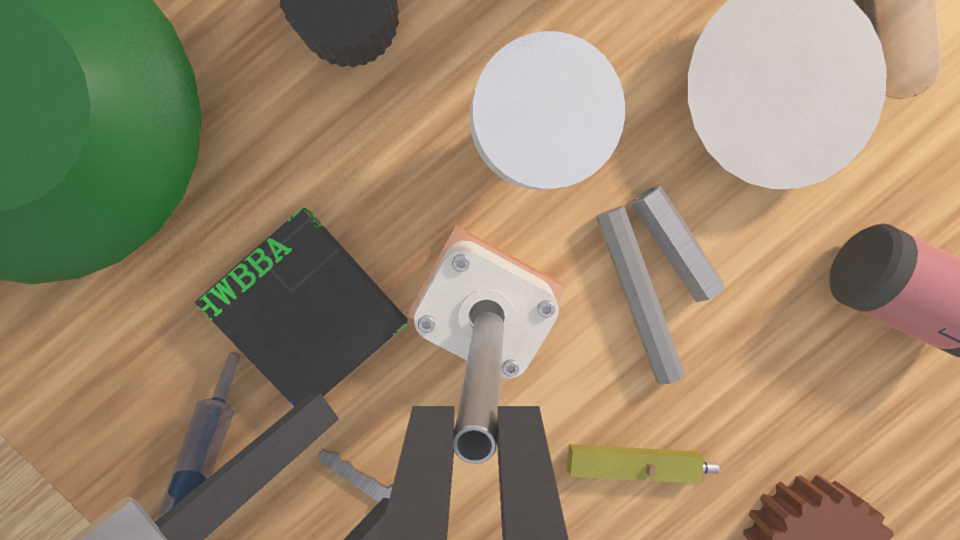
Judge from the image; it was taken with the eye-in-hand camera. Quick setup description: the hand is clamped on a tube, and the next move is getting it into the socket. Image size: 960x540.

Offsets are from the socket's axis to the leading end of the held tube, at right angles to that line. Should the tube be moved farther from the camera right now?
No
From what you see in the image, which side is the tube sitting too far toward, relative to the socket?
The right
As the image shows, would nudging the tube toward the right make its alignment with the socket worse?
Yes
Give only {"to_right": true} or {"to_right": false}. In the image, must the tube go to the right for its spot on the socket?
{"to_right": false}
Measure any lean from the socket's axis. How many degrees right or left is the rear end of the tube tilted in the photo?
4° left.
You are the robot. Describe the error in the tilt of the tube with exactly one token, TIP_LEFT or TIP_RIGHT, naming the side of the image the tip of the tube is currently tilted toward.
TIP_RIGHT
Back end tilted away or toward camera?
away
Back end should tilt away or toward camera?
toward
